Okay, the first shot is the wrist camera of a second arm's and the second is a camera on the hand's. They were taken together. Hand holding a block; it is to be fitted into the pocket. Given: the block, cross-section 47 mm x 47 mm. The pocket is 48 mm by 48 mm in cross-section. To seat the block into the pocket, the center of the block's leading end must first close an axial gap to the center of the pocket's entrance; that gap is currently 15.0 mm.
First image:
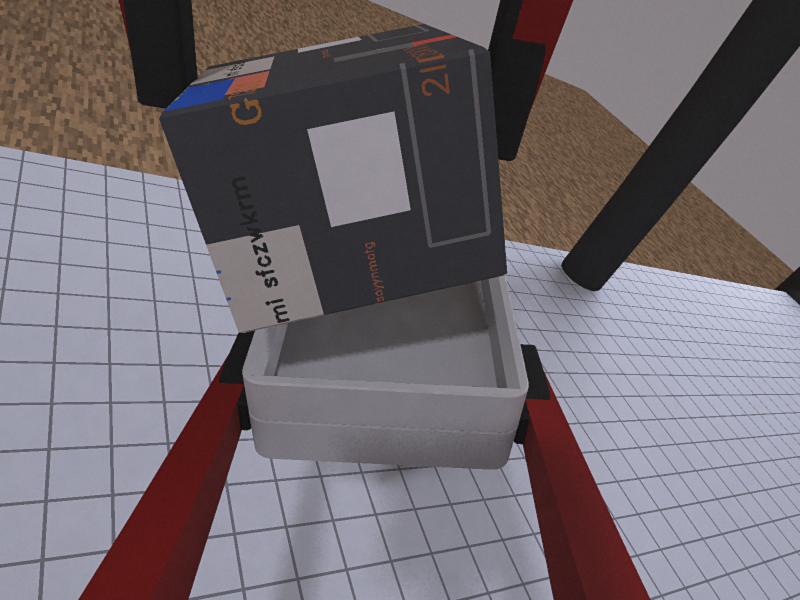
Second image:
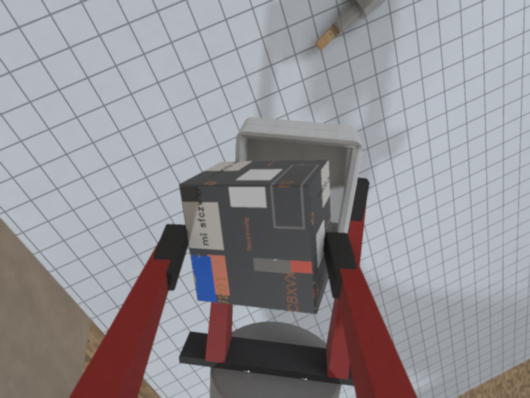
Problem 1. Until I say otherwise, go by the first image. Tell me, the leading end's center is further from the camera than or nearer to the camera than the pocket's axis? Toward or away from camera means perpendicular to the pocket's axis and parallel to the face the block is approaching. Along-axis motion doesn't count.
nearer
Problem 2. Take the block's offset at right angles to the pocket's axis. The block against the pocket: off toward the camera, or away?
toward the camera
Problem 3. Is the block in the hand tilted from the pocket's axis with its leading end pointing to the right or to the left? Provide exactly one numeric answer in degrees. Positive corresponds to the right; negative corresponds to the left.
+12
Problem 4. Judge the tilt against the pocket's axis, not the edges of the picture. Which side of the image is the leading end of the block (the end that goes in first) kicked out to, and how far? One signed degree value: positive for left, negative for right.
-12°
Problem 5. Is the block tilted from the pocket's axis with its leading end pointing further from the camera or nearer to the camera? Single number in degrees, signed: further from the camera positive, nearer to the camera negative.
-8
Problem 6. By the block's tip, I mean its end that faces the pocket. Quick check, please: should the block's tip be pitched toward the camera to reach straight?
No
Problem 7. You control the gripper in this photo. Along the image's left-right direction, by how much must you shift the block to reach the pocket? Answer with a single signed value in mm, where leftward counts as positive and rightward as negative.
-6.4 mm
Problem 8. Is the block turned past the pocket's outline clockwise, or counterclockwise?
counterclockwise
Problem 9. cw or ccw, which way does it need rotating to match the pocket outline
cw
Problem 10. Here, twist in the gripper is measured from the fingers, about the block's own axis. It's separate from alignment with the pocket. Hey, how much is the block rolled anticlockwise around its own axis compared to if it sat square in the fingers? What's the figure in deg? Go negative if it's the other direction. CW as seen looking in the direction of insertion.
+9
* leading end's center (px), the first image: [362, 249]
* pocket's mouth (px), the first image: [390, 298]
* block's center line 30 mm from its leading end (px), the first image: [330, 101]
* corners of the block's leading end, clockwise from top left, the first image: [260, 230], [446, 191], [502, 275], [244, 332]
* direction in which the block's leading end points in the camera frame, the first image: [0.16, 0.85, 0.51]
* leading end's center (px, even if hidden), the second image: [277, 213]
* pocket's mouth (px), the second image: [293, 193]
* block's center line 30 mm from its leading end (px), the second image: [253, 241]
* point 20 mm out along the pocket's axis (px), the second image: [291, 213]
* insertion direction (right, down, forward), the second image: [0.11, -0.45, 0.89]
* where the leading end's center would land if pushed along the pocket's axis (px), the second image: [279, 197]
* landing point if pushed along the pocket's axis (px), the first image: [361, 306]
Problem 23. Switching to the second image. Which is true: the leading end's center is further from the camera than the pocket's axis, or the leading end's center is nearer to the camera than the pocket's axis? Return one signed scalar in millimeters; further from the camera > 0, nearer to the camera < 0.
+3.4
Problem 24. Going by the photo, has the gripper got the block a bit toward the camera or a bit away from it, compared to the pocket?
A bit away from the camera, 3.4 mm.
